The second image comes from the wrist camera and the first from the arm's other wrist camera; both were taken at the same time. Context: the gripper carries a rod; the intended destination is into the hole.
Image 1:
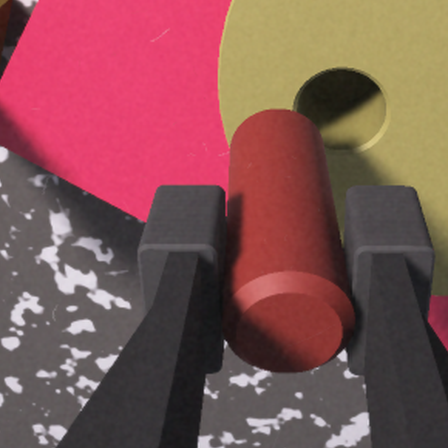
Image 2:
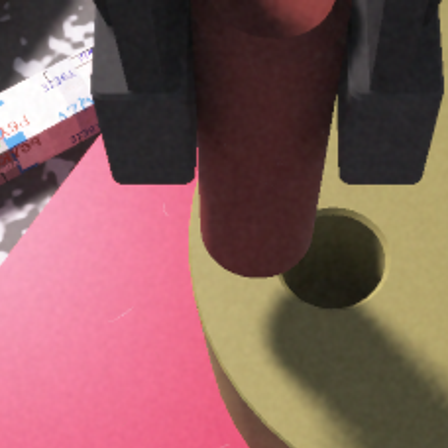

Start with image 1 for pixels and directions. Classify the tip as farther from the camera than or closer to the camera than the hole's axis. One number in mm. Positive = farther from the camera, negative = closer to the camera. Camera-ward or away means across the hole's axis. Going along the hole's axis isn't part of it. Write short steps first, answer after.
Image 1: tip at (276, 146), hole at (341, 112)
Image 2: tip at (256, 233), hole at (332, 258)
Let g be the gap along the axis, d the offset away from image 1's camera, and s the offset to the right in image 1
s ≈ -13.1 mm
In image 1 it looks 6.0 mm out along the axis: 0.44 g + 0.89 d + 0.08 s = 6.0
In image 2 it looks 3.6 mm out along the axis: 0.48 g - 0.87 d + 0.04 s = 3.6
Solving: g = 12.1 mm, d = 1.9 mm
Final answer: 1.9

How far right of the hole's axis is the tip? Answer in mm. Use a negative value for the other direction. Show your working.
Tip at (276, 146), hole at (341, 112)
Gap along the axis ≈ 12.2 mm
Pushed straight in, it lands at (279, 119)
Its miss has a component of 61.4 px left
Scale that way ≈ 4.69 px/mm
Offset = 61.4 / 4.69 = 13.1 mm
Final answer: -13.1

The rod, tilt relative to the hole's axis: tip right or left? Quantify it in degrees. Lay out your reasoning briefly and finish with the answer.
Tip at (276, 146)
50 mm back along its center line: (287, 312)
If it were straight, that would be at (257, 313)
The difference has a component of 30.2 px right
At about 6.97 px/mm, that's 30.2 / 6.97 = 4.3 mm
Its tail end leans asin(4.3 / 50) = 5° that way, so its tip points left
Final answer: 5° left

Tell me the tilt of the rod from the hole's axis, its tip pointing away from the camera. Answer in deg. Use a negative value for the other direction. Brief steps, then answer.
Tip at (276, 146)
50 mm back along its center line: (287, 312)
If it were straight, that would be at (257, 313)
The difference has a component of 1.1 px closer to the camera
At about 5.37 px/mm, that's 1.1 / 5.37 = 0.2 mm
Its tail end leans asin(0.2 / 50) = 0° that way
Final answer: 0
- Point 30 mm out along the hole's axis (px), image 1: (344, 187)
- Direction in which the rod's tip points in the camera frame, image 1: [-0.02, -0.49, 0.87]
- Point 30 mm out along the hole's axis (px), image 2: (337, 160)
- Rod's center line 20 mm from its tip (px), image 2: (260, 163)
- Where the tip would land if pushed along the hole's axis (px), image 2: (259, 268)

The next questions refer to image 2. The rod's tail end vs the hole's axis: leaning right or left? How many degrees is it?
5° right
